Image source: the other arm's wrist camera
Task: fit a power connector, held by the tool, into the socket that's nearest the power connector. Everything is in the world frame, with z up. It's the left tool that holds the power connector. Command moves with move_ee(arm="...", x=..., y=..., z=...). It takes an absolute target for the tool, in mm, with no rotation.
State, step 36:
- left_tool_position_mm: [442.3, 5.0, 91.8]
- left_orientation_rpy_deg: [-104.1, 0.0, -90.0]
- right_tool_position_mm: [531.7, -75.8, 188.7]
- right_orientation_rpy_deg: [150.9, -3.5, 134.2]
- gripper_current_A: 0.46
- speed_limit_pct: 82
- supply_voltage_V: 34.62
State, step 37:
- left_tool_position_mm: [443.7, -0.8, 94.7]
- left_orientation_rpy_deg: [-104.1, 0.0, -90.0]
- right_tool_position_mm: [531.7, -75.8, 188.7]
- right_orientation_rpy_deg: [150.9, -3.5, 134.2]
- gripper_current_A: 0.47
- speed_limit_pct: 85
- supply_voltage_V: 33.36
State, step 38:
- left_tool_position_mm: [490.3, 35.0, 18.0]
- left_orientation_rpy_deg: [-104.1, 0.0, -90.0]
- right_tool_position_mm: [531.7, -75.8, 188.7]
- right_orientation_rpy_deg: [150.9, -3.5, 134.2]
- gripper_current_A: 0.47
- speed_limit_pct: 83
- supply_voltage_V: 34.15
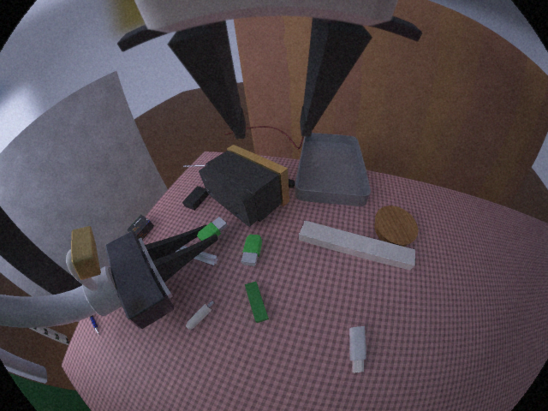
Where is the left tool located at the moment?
[490.3, 35.0, 18.0]
